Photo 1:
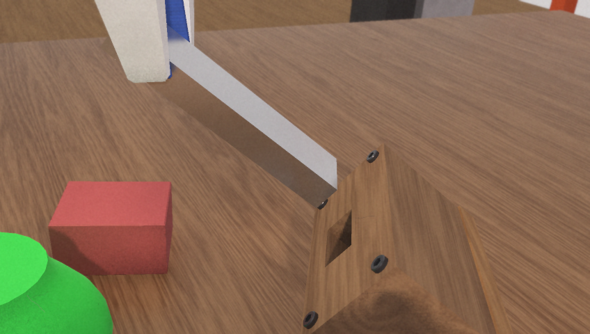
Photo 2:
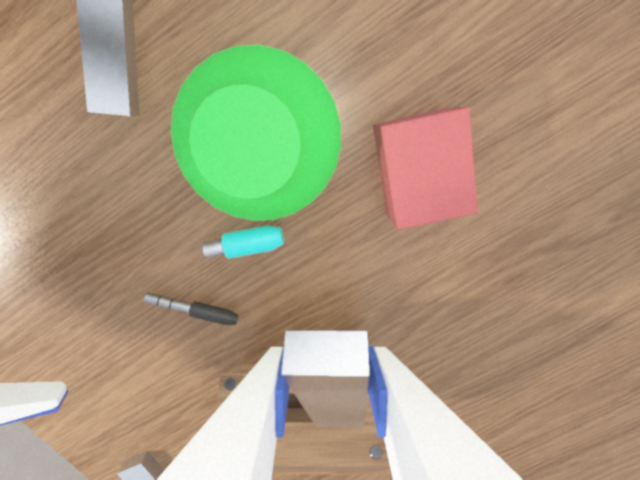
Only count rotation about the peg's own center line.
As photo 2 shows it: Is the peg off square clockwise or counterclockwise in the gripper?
Clockwise
